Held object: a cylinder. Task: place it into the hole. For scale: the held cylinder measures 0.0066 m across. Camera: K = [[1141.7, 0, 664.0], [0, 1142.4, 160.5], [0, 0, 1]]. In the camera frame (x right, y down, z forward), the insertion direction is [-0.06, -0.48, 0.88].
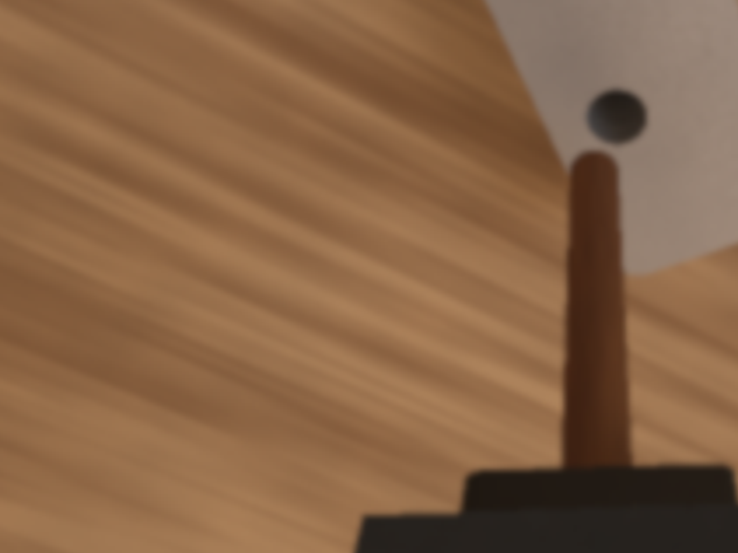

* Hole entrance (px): (616, 117)
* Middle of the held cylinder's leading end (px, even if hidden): (594, 168)
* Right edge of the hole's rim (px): (647, 116)
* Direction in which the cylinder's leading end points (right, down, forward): [-0.06, -0.48, 0.88]
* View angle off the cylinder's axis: 29 degrees
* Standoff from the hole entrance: 8 mm
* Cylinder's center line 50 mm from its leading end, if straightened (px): (596, 416)
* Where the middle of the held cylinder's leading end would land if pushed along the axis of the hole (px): (594, 140)
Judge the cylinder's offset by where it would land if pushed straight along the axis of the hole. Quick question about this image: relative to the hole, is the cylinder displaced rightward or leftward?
It's displaced leftward.
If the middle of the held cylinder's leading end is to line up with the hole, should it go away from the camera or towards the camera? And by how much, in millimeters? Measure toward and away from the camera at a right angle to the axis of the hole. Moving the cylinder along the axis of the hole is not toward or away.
Towards, 4 mm
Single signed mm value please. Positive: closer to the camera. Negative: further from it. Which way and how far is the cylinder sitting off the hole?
-4
